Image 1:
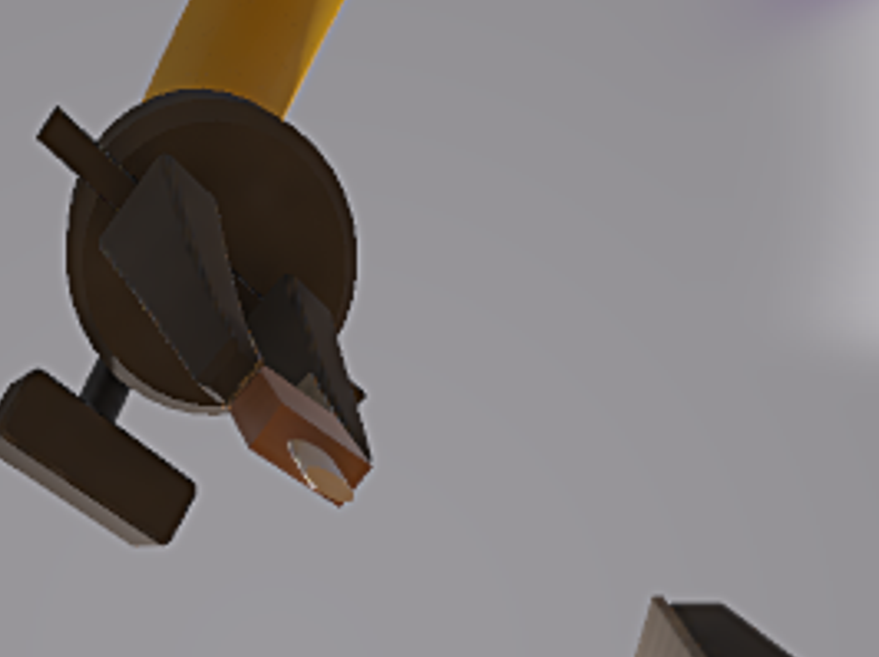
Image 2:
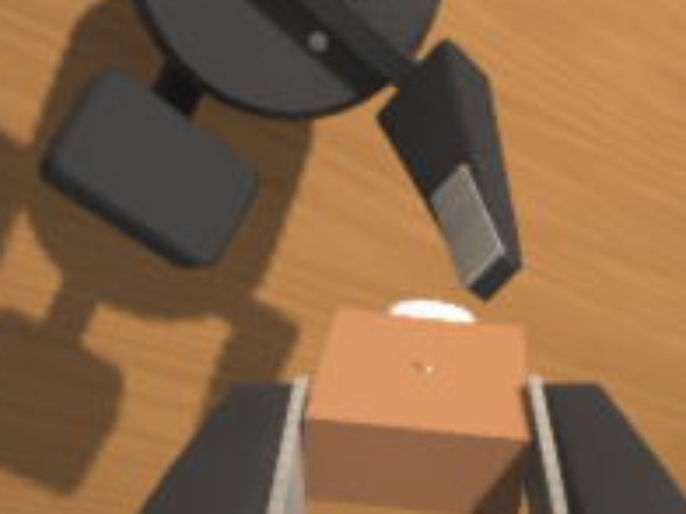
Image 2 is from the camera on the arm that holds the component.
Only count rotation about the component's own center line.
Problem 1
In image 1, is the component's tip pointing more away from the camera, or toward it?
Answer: toward
